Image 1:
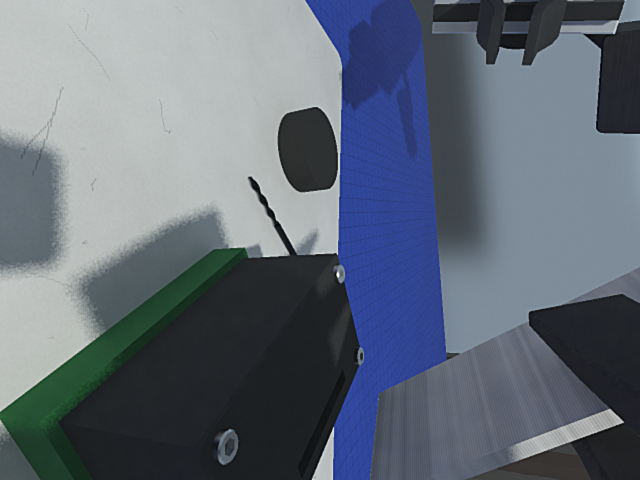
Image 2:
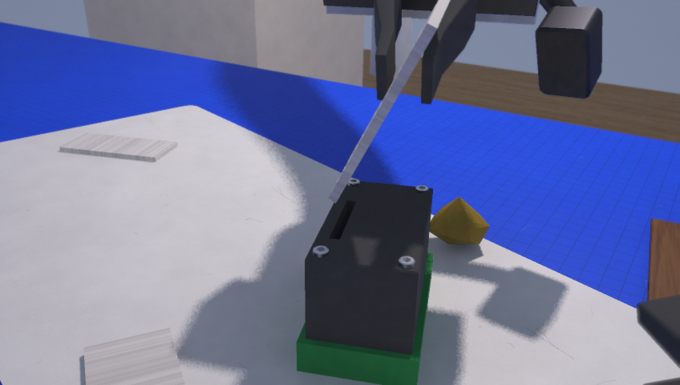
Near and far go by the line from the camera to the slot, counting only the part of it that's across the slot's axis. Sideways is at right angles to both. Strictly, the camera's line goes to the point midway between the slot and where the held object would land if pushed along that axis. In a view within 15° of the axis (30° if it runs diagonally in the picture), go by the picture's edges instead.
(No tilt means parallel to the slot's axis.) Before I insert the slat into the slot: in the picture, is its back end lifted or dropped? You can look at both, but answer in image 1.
Lifted
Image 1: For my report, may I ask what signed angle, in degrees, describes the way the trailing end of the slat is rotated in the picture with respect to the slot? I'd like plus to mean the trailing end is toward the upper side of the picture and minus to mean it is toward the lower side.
+25.5°
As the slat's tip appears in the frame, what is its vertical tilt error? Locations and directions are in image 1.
Tip tilted down
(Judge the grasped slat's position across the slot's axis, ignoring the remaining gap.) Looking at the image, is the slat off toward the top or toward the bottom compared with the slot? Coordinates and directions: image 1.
It's off toward the bottom of the image.
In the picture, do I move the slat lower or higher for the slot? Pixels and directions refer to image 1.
Move it higher in the picture.
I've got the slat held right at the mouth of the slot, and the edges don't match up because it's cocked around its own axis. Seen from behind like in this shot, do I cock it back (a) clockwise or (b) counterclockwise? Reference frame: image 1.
b
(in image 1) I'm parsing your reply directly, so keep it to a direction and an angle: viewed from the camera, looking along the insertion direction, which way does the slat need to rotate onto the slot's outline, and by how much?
counterclockwise 2.3°
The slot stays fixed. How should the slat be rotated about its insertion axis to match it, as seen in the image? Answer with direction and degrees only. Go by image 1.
counterclockwise 2.3 degrees
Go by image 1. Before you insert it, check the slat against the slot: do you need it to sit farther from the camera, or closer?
Farther
